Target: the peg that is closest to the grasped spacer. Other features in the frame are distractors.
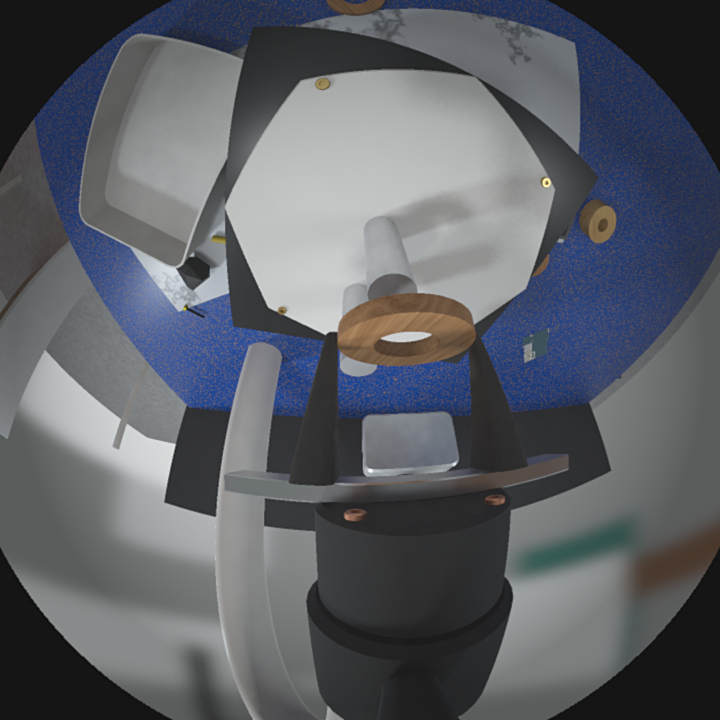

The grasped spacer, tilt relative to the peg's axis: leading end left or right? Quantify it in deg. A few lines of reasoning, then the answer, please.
Leading end at (405, 329)
10 mm back along its center line: (408, 357)
If it were straight, that would be at (409, 352)
The difference has a component of 2.6 px left
At about 3.1 px/mm, that's 2.6 / 3.1 = 0.8 mm
Its tail end leans asin(0.8 / 10) = 5° that way, so its leading end points right
Final answer: right, 5°
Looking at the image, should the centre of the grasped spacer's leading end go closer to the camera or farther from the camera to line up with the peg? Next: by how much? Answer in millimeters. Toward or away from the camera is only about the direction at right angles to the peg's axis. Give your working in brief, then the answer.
Leading end at (405, 329), peg at (392, 294)
Gap along the axis ≈ 16.8 mm
Pushed straight on, it lands at (399, 298)
Its miss has a component of 5.1 px farther from the camera
Scale that way ≈ 2.0 px/mm
Offset = 5.1 / 2.0 = 2.6 mm
Final answer: closer, 2.6 mm
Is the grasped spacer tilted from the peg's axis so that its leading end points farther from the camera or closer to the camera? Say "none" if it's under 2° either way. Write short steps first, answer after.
If it were straight, the grasped spacer would be seen about 47° from end-on
It's seen about 65° from end-on
Its tail end leans 65 - 47 = 18° farther from the camera, so its leading end points closer to the camera
Final answer: closer
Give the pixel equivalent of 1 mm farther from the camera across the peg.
2.0
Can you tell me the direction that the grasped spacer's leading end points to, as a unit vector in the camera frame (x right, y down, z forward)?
[-0.01, -0.95, 0.31]
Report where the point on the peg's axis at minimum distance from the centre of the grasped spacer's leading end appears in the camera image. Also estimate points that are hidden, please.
(398, 325)
